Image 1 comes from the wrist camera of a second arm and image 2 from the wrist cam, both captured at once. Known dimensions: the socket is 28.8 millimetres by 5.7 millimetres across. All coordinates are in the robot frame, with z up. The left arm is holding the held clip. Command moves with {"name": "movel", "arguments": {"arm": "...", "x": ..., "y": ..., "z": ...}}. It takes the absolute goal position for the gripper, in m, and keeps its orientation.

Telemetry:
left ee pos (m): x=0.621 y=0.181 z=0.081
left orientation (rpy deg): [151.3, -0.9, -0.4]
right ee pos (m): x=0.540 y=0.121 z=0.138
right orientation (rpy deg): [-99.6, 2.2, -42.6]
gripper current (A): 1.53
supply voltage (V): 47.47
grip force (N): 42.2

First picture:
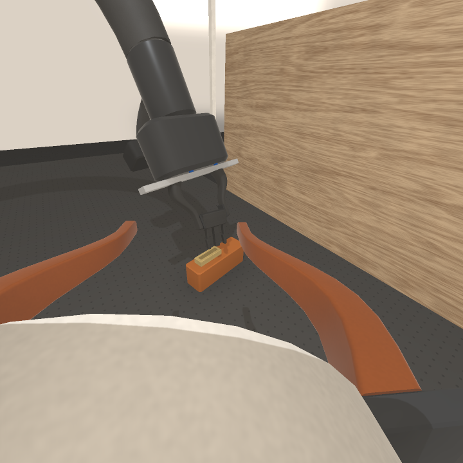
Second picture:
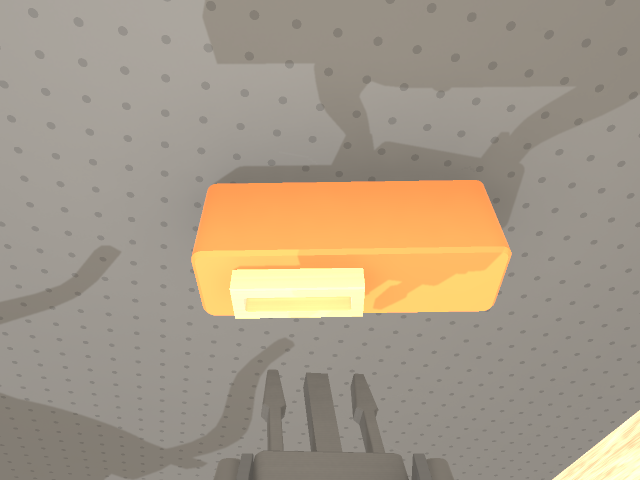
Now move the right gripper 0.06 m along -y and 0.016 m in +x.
{"name": "movel", "arguments": {"arm": "right", "x": 0.556, "y": 0.061, "z": 0.138}}
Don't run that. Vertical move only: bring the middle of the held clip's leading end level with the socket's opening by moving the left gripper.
{"name": "movel", "arguments": {"arm": "left", "x": 0.621, "y": 0.181, "z": 0.065}}
